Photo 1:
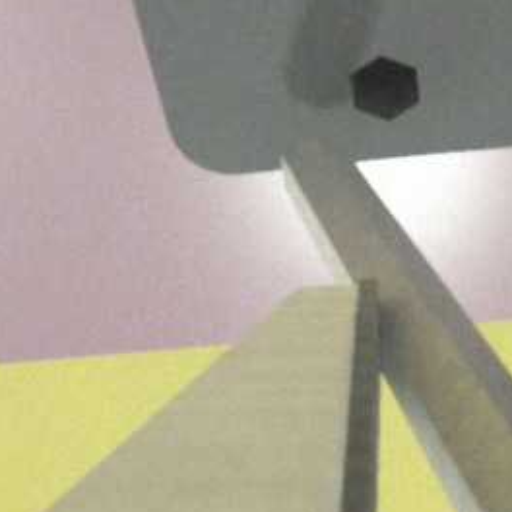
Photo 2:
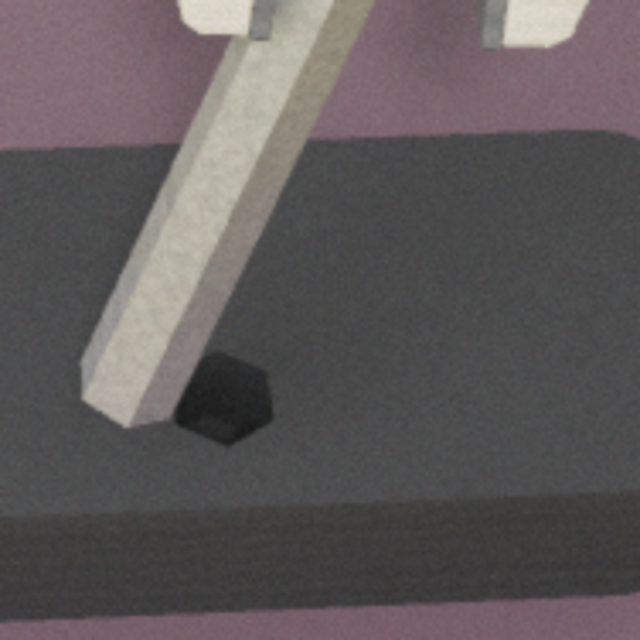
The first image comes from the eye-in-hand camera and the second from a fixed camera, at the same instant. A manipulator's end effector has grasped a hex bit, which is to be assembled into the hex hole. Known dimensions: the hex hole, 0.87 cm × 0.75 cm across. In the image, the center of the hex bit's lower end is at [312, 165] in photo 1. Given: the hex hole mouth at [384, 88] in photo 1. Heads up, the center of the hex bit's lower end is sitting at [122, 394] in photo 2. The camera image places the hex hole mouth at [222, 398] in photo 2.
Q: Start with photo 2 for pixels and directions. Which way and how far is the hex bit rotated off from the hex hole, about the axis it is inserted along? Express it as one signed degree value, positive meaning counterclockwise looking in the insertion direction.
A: -5.1°
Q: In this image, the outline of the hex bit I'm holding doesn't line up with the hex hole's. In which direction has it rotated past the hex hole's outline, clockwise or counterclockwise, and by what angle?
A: Clockwise, 5.1°.
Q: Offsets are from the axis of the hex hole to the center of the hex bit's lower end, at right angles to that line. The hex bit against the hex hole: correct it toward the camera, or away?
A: away
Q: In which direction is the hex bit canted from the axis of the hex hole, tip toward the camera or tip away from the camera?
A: Toward
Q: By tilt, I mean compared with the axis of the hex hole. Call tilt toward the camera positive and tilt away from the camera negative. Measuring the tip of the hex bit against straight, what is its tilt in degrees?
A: +15.6°
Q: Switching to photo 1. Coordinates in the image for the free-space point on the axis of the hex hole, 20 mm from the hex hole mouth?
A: [384, 192]
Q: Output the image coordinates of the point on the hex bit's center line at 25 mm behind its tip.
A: [370, 257]
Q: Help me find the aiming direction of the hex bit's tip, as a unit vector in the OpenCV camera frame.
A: [-0.25, -0.35, 0.90]
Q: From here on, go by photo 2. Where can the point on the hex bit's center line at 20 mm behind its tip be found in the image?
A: [214, 203]
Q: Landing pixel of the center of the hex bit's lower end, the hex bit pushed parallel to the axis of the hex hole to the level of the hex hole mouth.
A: [116, 448]
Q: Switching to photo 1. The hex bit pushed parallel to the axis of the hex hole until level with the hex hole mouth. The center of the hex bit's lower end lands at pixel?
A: [316, 127]
